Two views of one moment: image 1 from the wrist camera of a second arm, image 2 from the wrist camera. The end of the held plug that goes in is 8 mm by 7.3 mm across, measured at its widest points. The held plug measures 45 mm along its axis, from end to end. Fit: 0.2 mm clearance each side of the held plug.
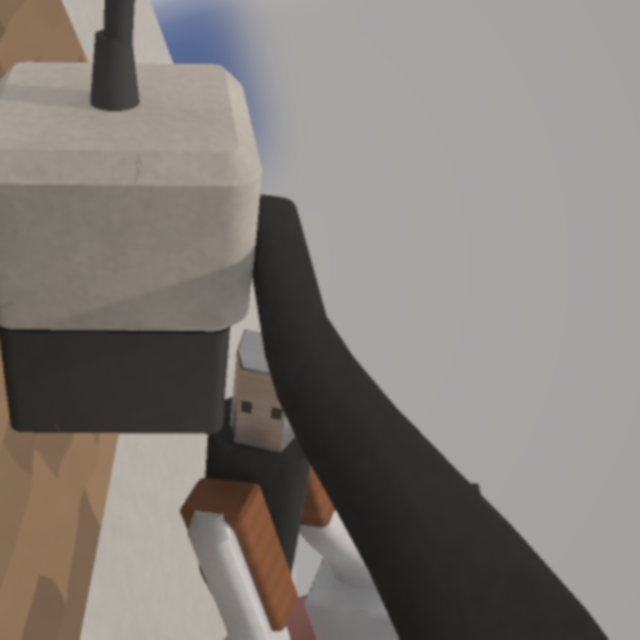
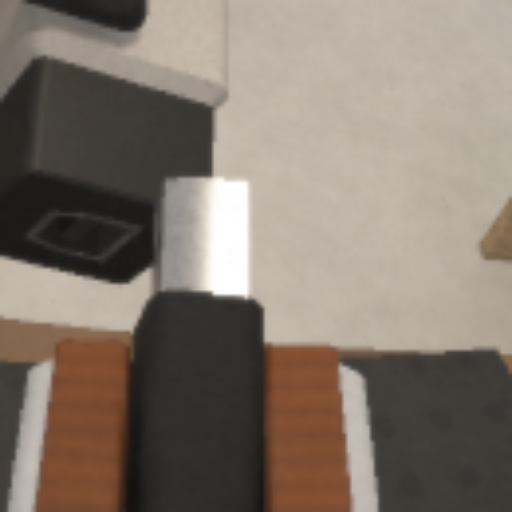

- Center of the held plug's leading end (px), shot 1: (271, 353)
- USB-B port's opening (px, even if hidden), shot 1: (120, 366)
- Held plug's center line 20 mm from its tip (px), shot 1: (257, 471)
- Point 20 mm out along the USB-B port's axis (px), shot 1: (122, 489)
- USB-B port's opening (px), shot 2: (80, 234)
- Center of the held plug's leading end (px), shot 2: (199, 195)
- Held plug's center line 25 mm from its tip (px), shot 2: (193, 459)
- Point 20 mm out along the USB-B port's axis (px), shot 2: (67, 420)
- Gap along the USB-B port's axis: 0.17 cm
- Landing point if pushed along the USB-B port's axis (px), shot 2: (199, 179)
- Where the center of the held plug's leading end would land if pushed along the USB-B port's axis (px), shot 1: (273, 341)

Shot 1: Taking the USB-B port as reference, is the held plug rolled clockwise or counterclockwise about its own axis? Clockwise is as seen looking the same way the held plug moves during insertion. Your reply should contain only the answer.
Counterclockwise

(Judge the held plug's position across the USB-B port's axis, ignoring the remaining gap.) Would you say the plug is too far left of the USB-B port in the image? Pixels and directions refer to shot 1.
No

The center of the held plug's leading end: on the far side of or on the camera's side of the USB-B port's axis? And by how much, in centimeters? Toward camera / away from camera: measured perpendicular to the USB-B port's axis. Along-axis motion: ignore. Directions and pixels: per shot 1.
Far side, 0.58 cm

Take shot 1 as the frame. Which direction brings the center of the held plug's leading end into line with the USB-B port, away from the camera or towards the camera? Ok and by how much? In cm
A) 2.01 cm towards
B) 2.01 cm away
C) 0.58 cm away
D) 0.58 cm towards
D
